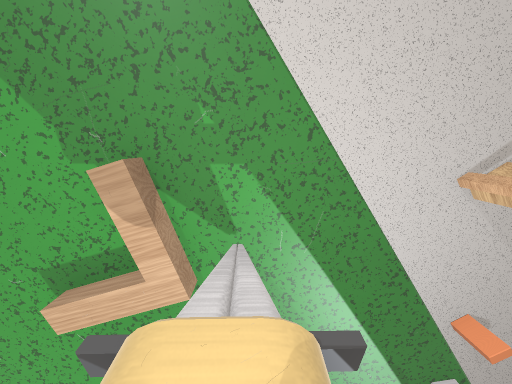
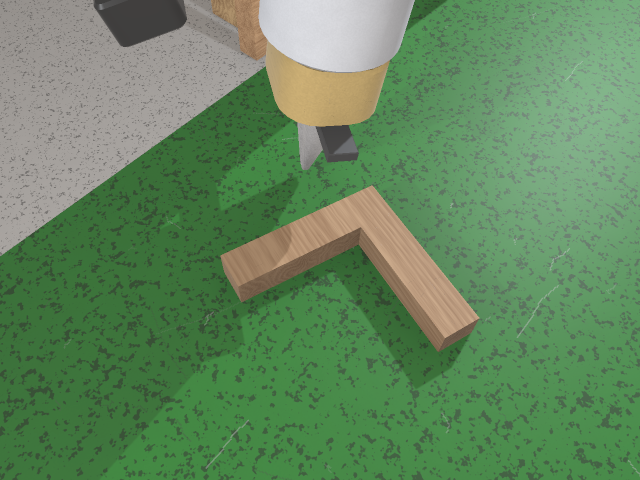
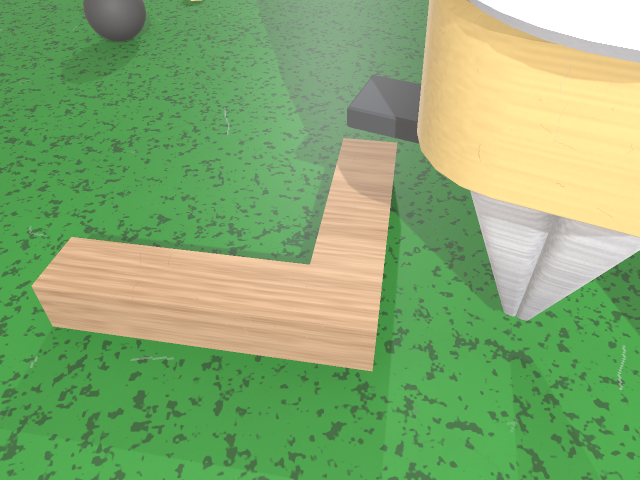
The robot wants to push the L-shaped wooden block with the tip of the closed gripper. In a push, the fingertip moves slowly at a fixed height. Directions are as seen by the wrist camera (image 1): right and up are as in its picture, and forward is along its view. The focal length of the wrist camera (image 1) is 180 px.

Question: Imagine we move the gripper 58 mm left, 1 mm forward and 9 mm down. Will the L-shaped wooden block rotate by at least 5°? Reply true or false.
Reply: false
